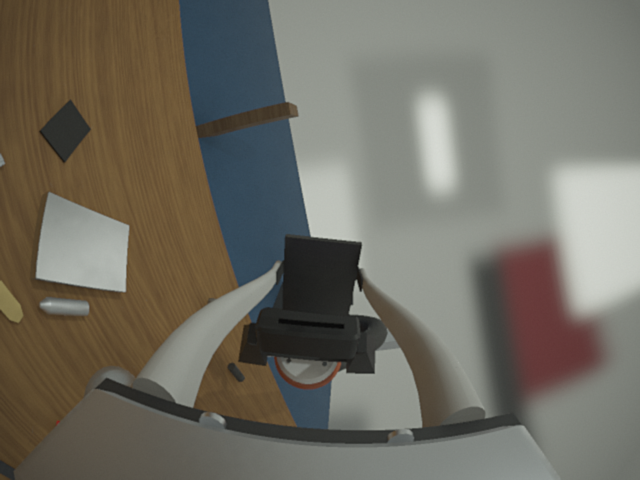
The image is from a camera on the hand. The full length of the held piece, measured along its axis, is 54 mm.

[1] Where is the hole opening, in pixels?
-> (311, 323)
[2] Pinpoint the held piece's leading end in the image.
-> (315, 311)
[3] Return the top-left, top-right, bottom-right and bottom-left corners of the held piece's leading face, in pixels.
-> (283, 306), (348, 312), (348, 316), (282, 309)
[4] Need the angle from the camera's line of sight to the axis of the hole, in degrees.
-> 45.5 degrees
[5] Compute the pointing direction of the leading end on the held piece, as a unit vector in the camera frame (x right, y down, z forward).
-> [-0.10, 0.91, 0.41]
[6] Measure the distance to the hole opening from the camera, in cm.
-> 19.4 cm
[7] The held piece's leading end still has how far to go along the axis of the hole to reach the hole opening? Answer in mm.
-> 10.0 mm
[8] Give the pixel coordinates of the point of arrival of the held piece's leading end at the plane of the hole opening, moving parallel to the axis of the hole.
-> (314, 322)
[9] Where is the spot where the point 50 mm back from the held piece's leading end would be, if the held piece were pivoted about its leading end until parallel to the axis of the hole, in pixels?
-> (321, 246)
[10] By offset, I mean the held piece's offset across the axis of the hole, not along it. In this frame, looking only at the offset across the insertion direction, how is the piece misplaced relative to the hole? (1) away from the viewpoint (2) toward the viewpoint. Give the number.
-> 1
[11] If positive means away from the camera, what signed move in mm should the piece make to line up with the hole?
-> -1.6 mm
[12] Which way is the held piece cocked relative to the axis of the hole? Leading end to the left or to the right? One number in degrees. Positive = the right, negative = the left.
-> -1.3
